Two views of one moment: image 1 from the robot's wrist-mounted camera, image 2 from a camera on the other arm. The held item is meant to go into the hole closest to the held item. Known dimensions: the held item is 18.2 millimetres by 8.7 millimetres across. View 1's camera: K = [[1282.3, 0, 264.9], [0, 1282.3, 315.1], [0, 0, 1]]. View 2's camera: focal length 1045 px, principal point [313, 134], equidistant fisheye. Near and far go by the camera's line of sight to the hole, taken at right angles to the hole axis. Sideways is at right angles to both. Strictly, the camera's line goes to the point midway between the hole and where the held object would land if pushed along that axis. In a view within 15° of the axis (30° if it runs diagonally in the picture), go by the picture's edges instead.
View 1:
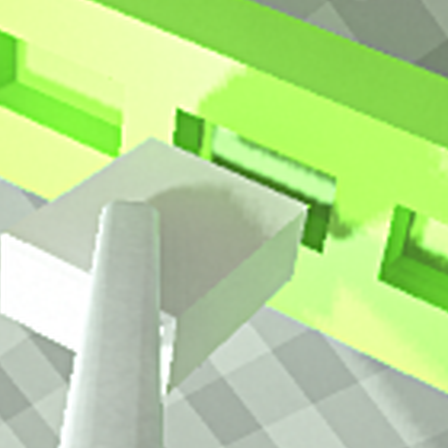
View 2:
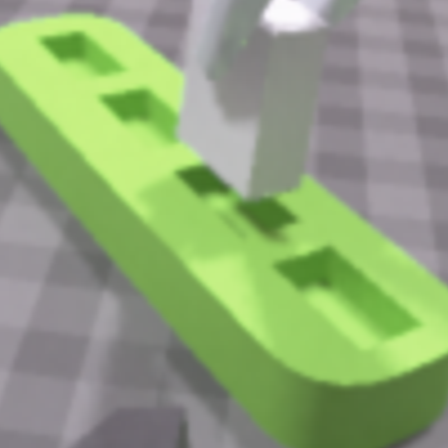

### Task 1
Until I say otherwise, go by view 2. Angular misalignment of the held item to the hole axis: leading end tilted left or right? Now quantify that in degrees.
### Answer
left, 2.5°

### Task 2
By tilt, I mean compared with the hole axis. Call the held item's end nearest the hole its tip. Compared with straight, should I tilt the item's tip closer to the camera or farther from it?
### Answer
Farther from the camera.

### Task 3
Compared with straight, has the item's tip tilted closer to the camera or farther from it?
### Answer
Closer to the camera.

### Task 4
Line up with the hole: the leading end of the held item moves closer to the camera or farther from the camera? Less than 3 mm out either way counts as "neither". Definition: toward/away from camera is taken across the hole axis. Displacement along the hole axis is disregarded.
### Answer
neither

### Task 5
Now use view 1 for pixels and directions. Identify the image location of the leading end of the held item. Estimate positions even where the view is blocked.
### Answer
[225, 203]

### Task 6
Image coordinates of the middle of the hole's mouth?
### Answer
[249, 180]

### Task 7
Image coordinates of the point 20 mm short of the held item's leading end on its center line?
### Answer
[109, 294]

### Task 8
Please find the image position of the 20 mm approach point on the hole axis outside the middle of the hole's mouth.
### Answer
[137, 274]

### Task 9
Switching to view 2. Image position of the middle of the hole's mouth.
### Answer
[234, 195]

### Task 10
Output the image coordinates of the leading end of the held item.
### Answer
[236, 166]

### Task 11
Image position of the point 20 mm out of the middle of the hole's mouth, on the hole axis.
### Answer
[247, 64]

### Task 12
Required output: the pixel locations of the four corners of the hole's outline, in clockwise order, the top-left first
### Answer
[170, 170], [227, 156], [302, 221], [242, 238]

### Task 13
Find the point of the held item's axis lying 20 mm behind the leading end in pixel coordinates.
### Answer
[256, 30]

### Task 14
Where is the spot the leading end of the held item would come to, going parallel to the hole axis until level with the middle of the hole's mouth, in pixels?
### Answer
[233, 196]

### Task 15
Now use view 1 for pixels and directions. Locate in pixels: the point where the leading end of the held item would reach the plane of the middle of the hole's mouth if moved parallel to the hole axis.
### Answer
[250, 183]

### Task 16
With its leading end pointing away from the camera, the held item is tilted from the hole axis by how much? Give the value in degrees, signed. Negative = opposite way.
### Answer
2.6

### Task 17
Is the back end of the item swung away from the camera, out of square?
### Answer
No
